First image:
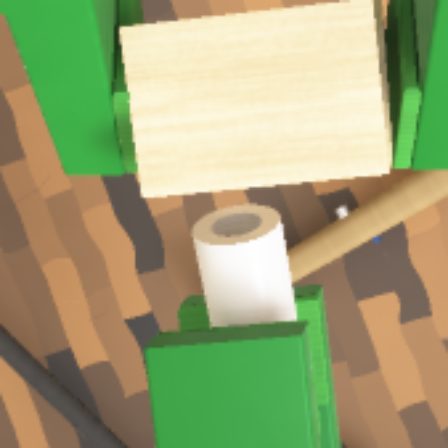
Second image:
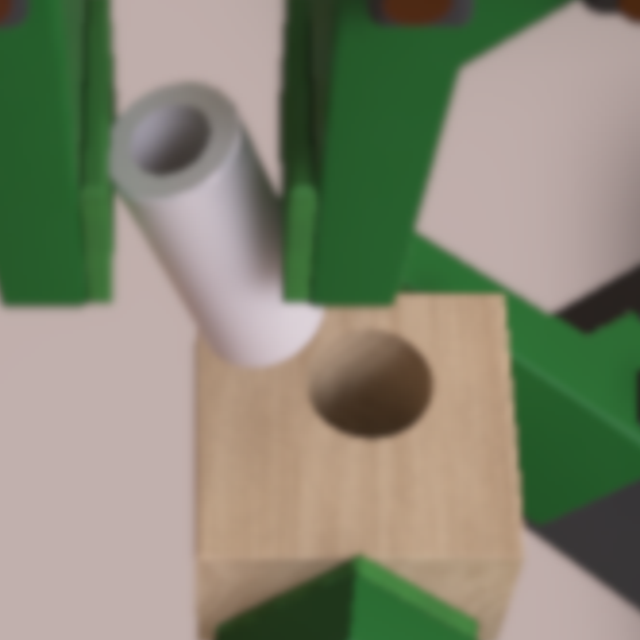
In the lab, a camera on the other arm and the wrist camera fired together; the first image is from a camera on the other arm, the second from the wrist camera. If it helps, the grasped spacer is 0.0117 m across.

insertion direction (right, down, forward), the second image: [0.00, 0.45, 0.90]
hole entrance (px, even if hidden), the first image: (243, 176)
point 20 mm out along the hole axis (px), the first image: (262, 335)
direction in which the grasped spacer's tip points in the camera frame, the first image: [-0.15, -0.86, -0.49]
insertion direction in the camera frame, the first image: [-0.11, -0.97, -0.21]
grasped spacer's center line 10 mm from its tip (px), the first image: (248, 290)
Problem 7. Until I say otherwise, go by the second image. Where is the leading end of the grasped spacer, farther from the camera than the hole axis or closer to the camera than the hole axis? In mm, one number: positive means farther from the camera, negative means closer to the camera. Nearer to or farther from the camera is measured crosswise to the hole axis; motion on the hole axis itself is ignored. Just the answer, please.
2.1
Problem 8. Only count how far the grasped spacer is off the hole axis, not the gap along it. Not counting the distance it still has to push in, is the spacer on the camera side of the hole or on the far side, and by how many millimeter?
On the far side, 2.1 mm.
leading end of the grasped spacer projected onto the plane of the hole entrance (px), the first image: (229, 169)
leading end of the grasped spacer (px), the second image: (261, 311)
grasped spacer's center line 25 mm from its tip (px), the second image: (175, 148)
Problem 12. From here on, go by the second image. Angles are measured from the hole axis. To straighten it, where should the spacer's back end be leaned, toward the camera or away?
It should be leaned away from the camera.
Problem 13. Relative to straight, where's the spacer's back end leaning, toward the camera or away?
It's leaning toward the camera.
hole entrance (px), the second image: (369, 383)
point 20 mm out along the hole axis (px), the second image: (387, 260)
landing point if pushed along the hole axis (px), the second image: (259, 353)
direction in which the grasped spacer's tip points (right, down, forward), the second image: [0.31, 0.42, 0.86]
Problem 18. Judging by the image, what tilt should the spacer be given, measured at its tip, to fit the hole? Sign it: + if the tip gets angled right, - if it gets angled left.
-18°
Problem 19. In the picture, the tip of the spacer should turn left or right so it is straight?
left
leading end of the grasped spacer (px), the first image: (236, 224)
